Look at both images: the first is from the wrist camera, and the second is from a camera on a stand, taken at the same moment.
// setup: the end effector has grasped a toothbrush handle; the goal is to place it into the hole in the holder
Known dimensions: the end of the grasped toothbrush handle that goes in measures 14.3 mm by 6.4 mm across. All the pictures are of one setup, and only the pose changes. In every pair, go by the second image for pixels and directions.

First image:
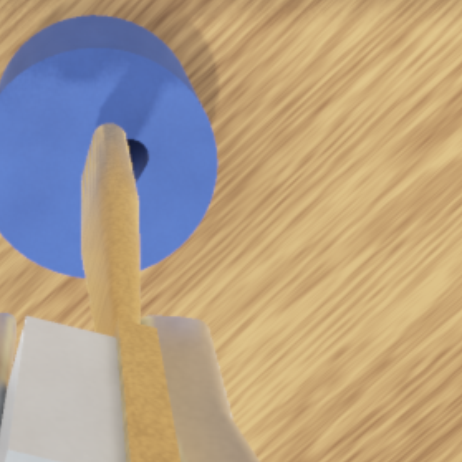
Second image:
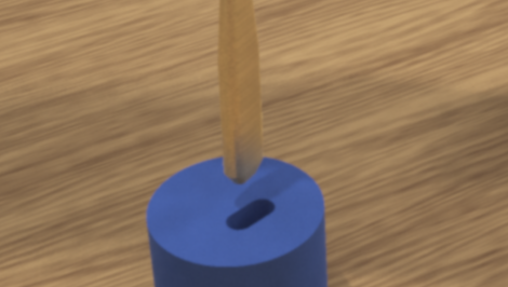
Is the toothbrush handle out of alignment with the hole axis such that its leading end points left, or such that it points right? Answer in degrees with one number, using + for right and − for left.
-1
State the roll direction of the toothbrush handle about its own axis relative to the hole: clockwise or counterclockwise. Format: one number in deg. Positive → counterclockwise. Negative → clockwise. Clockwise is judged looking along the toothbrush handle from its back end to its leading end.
14
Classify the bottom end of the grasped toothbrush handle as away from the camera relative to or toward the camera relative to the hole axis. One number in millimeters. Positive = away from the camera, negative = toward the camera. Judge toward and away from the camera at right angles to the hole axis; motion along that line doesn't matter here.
7
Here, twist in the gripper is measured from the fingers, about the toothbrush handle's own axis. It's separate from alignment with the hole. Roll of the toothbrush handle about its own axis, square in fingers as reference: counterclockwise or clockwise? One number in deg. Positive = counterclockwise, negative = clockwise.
-14
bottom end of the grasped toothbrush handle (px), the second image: [244, 176]
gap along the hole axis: 7 mm

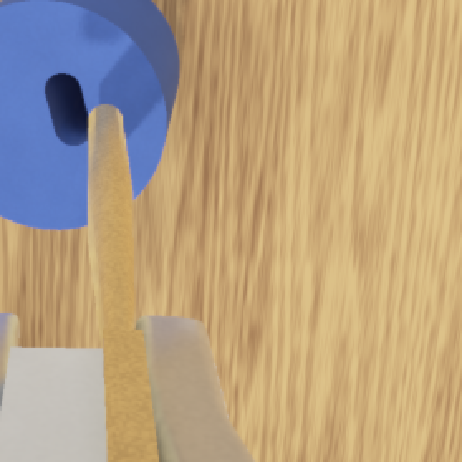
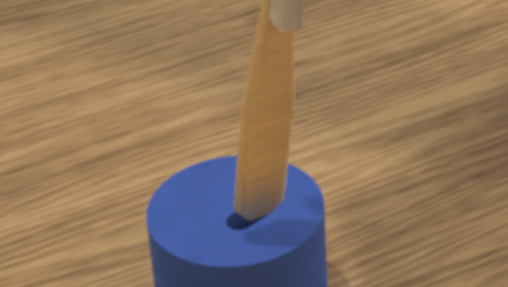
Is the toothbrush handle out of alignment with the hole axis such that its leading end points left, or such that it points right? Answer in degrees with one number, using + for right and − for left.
-6
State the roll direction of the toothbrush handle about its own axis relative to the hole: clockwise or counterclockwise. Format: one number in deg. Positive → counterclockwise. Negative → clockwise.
-15
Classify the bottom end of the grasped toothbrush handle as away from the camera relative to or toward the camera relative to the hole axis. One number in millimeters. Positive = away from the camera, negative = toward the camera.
-9
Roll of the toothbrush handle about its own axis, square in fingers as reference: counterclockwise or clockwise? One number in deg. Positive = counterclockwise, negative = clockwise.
0
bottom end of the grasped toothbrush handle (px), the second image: [257, 211]
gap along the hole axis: 7 mm
